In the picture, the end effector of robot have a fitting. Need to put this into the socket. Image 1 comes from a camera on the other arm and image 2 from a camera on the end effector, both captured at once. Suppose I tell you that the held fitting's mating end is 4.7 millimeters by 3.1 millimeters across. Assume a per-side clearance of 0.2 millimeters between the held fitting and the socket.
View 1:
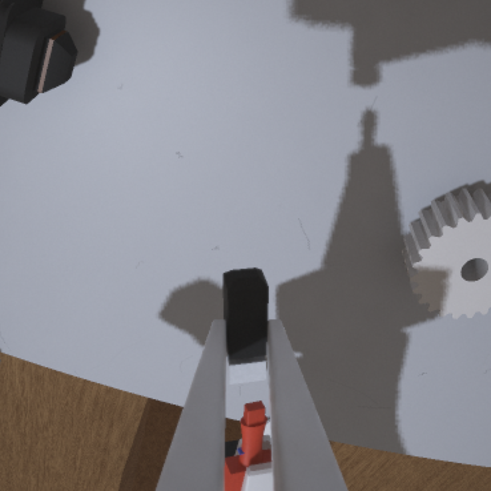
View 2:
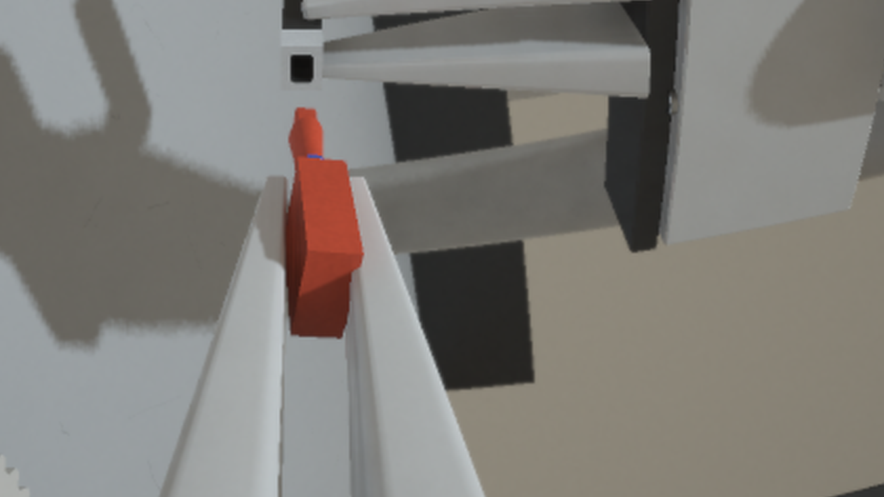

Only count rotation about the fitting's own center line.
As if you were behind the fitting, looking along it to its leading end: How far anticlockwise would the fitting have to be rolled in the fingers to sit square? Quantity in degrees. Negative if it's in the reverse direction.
8
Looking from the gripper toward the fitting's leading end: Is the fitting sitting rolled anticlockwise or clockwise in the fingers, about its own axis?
clockwise
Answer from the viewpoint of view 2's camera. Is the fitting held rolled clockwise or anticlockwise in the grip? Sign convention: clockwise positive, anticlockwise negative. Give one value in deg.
8
